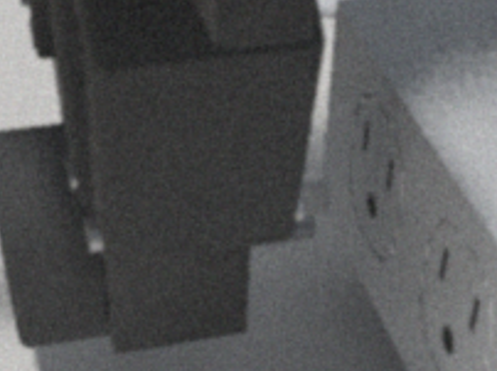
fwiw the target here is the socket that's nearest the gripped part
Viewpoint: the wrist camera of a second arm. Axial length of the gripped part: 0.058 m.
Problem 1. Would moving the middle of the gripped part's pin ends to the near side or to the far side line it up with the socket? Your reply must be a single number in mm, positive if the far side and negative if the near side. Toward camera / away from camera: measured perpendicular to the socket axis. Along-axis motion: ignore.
-4
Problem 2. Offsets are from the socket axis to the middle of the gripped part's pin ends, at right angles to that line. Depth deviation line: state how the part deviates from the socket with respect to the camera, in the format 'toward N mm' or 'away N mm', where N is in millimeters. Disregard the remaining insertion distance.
away 4 mm
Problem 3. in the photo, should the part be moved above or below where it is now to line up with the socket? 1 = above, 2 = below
1
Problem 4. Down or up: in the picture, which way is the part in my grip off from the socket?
down
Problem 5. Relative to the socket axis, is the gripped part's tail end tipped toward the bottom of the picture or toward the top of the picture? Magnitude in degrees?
0.0 deg
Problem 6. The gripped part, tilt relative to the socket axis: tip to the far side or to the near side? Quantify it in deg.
0.0 deg
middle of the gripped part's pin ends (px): (315, 199)
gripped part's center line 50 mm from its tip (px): (44, 238)
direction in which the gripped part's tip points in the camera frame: [0.96, -0.19, 0.22]
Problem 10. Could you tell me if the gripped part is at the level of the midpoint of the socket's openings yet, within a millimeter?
no
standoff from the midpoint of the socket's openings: 11 mm
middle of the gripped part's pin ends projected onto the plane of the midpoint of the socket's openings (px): (369, 191)
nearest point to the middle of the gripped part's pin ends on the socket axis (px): (319, 187)
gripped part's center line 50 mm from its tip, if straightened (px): (44, 238)
